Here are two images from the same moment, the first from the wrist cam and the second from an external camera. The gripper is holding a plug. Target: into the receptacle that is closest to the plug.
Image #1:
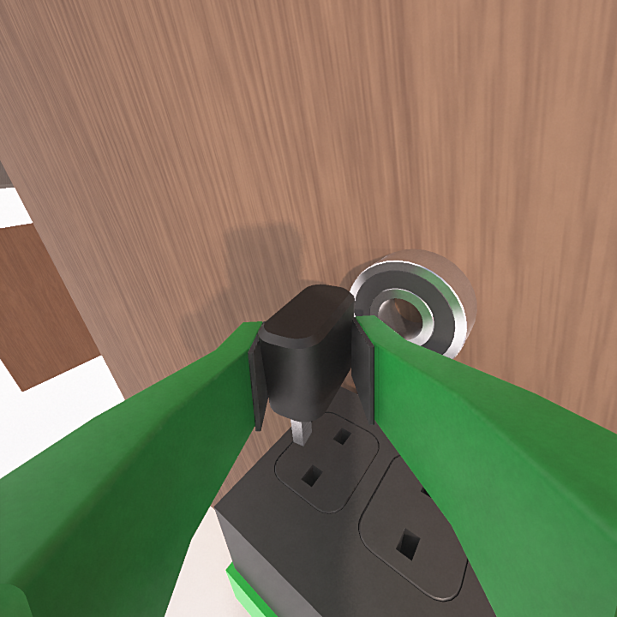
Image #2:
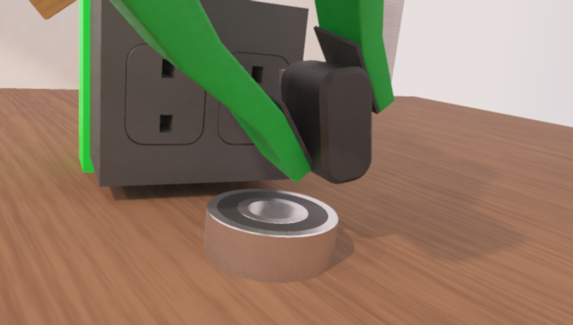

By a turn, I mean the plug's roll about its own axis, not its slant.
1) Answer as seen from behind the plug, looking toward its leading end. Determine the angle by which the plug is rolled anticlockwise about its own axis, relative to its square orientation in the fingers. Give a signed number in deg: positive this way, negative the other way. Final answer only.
-29
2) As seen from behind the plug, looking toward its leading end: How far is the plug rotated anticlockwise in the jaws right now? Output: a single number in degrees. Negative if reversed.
-29
